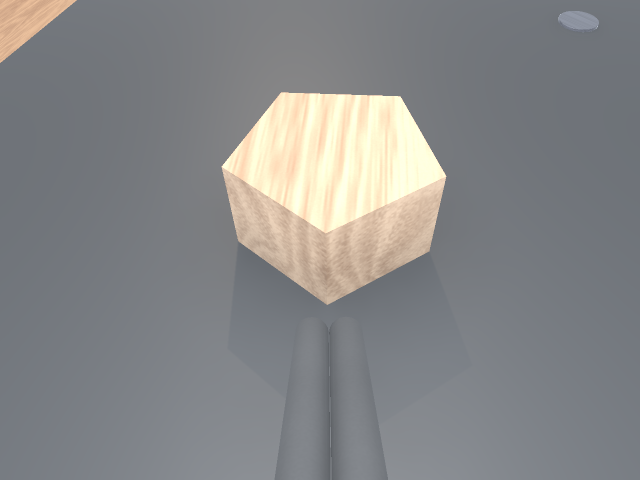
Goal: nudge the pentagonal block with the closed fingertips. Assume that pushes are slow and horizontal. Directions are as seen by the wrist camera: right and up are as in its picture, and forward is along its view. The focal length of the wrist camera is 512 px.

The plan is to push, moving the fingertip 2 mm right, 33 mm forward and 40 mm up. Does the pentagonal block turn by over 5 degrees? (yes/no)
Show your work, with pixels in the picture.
The push goes from (329, 342) to (332, 225).
In the picture, it goes mostly up.
The center of mass is at (334, 188). Projected to the push's height, it's at (334, 197).
The push's line passes through the center of mass.
Pushing up, through the center of mass, slides it with almost no turn.
Answer: no
